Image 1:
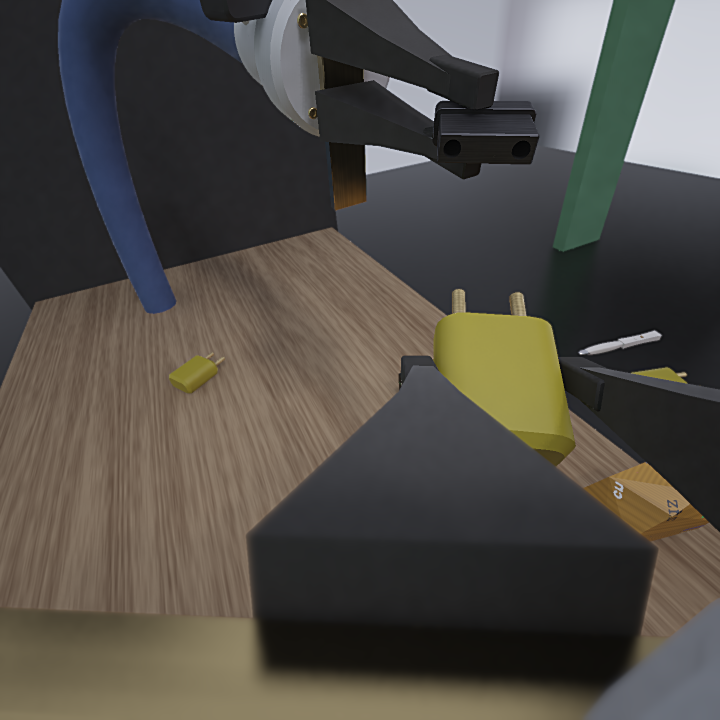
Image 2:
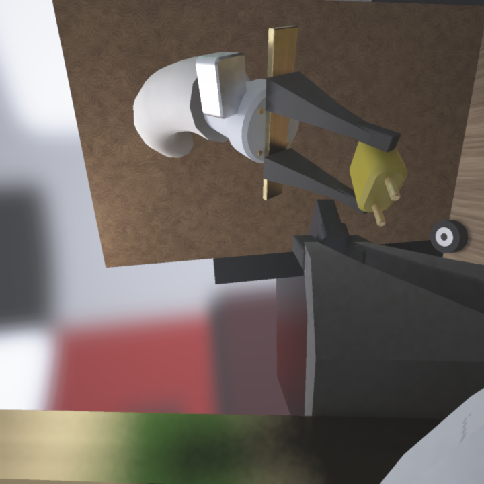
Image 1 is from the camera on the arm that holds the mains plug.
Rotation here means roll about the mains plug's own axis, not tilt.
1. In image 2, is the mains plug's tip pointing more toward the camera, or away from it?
toward
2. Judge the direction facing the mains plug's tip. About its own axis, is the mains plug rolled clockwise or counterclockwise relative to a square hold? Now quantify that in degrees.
clockwise, 0.6°
